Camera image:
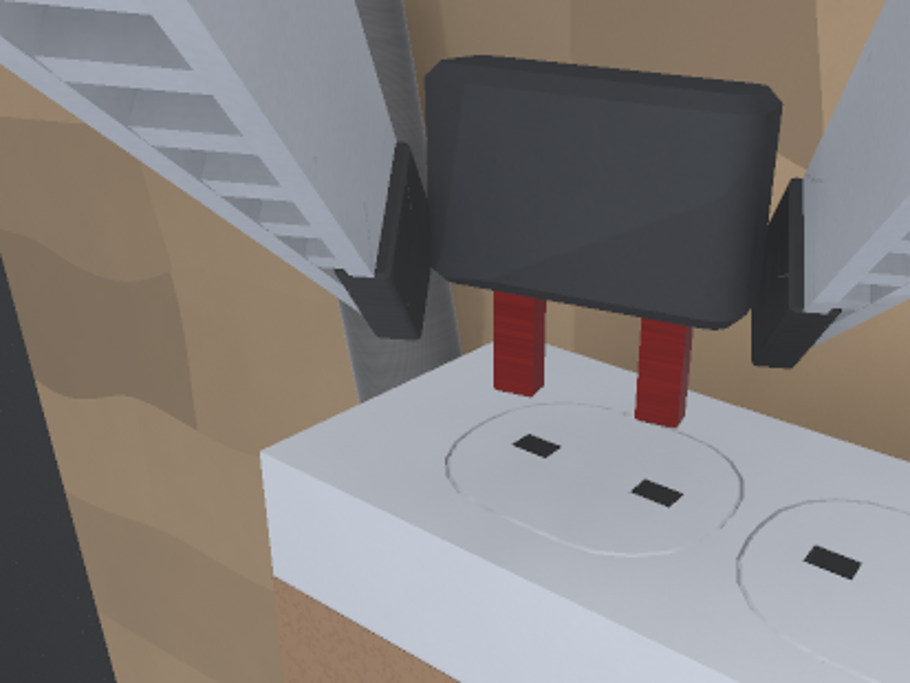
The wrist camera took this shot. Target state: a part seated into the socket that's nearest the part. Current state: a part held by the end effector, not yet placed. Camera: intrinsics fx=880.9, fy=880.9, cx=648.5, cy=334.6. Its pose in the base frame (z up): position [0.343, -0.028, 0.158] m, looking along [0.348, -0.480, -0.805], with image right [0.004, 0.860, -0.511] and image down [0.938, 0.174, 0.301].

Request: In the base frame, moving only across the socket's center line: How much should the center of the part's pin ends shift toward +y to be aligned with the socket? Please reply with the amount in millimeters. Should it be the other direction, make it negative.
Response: 1
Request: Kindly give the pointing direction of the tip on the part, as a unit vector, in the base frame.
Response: [1.00, -0.08, 0.00]
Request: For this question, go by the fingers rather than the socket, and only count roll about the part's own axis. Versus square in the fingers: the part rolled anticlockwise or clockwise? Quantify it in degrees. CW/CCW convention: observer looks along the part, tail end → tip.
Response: 20.0° clockwise
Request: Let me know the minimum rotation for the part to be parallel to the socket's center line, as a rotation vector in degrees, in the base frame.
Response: [0, 0, -1]
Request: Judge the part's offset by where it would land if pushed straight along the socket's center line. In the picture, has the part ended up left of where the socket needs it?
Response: Yes
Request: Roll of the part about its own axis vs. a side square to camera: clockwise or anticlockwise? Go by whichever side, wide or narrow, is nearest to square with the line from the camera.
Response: clockwise
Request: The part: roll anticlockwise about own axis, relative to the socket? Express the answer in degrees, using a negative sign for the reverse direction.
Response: 12.7
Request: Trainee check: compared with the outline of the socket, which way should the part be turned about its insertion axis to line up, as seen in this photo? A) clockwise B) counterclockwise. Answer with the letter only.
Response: A
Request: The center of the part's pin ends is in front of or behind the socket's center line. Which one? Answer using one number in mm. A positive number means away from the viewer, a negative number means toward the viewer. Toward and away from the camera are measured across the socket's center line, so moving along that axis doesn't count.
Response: -1
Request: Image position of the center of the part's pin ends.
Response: (587, 404)
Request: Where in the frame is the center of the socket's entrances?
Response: (594, 468)
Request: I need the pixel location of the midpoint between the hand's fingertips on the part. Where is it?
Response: (592, 295)
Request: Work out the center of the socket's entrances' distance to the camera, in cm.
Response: 13.6 cm
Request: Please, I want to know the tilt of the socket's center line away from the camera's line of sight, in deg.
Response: 58.3
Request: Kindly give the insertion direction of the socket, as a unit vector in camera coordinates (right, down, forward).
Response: [-0.07, 0.92, 0.39]
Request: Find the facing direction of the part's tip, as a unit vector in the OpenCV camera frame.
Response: [-0.07, 0.92, 0.38]
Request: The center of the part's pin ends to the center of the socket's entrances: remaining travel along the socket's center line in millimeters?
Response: 12 mm
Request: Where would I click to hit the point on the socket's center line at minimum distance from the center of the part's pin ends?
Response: (598, 400)
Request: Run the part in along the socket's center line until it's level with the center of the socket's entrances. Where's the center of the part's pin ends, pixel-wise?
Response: (584, 473)
